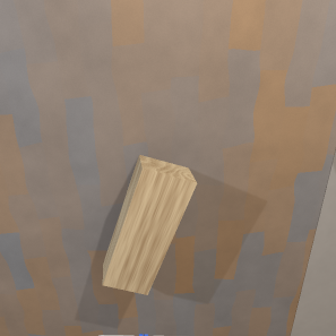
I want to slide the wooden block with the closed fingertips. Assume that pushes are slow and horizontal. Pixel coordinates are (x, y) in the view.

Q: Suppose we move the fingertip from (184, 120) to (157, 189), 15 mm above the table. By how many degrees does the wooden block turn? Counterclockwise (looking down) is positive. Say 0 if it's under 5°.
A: 0
